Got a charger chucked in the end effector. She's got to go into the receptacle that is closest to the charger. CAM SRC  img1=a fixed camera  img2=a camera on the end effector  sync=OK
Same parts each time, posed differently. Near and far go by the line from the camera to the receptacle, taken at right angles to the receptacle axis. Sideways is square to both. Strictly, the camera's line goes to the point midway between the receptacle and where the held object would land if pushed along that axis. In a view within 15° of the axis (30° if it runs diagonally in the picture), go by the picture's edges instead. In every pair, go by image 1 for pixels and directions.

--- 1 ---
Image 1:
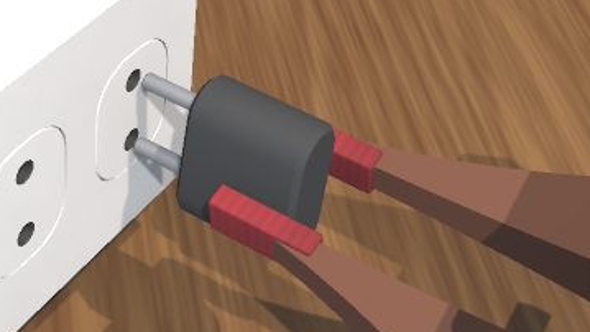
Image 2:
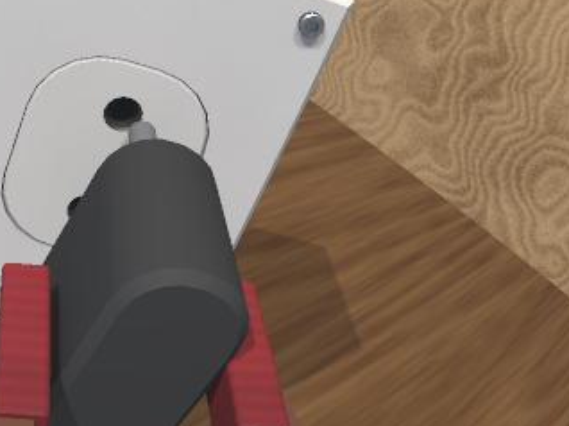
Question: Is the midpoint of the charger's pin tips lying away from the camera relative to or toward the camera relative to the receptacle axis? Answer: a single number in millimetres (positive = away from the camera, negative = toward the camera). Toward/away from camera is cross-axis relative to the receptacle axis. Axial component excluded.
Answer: 2.4
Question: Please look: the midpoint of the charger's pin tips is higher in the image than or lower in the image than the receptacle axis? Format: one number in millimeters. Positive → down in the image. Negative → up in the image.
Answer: -0.6
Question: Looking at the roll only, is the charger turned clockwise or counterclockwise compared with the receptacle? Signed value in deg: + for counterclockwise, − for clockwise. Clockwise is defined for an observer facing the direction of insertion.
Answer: -8
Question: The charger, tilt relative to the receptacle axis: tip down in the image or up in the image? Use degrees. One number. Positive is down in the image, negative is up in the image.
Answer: 0
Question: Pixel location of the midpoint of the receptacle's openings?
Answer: (132, 110)
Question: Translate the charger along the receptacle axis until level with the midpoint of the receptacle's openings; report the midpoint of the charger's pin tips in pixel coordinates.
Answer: (137, 109)
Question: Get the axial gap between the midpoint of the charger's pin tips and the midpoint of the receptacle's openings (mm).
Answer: 1.4 mm

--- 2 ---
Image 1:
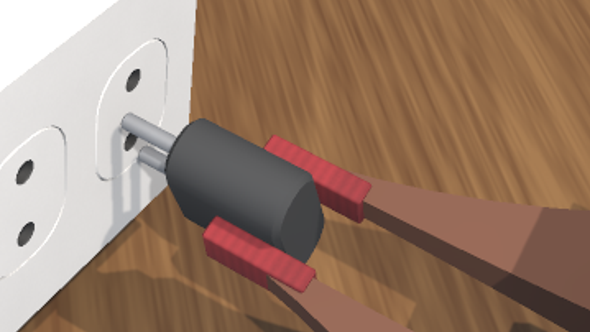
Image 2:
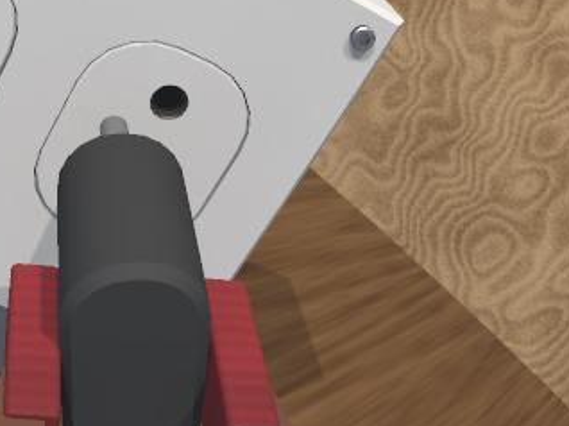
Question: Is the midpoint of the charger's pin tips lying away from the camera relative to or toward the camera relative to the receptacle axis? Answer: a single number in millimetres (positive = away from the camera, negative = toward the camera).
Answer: 2.1
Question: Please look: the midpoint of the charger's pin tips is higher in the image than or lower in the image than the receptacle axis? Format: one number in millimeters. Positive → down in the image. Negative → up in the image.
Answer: 5.5
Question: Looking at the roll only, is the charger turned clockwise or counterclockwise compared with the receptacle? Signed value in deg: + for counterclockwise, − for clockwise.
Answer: 27
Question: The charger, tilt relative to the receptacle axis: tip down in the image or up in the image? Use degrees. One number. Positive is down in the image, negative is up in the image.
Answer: -1
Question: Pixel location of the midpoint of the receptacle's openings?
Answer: (132, 110)
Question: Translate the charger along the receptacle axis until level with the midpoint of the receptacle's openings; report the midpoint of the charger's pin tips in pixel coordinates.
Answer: (125, 132)
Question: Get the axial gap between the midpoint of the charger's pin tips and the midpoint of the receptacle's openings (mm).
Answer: 2.5 mm

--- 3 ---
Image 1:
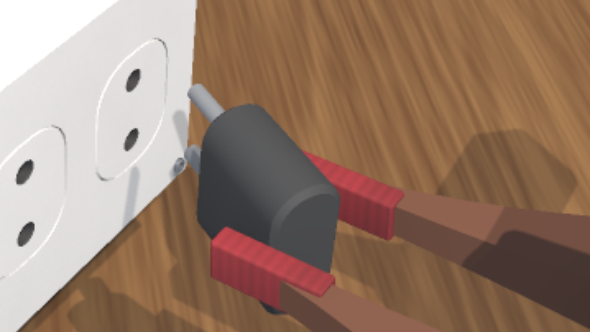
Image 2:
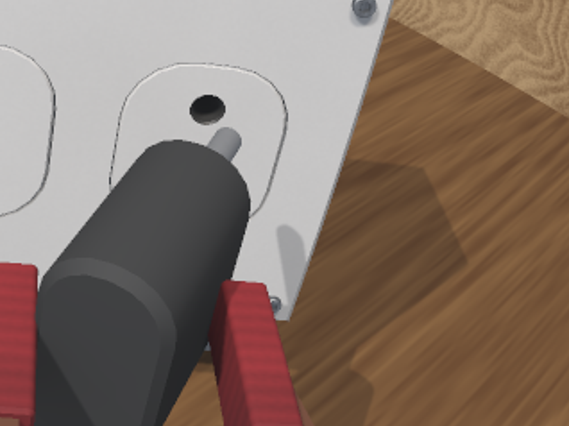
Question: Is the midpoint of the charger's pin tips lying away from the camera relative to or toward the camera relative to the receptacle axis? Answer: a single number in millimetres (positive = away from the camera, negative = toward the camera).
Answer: -4.2
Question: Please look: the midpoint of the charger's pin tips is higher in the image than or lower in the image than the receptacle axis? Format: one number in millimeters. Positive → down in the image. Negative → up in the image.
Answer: -4.1
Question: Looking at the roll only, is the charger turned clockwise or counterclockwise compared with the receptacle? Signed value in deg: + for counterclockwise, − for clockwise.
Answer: 0
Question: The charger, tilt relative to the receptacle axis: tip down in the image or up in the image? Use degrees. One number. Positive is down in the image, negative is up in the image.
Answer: -18
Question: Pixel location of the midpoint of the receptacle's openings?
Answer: (132, 110)
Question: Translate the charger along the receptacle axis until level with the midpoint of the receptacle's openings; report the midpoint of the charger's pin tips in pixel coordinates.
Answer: (133, 91)
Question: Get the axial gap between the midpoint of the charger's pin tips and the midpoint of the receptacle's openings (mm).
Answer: 17.6 mm
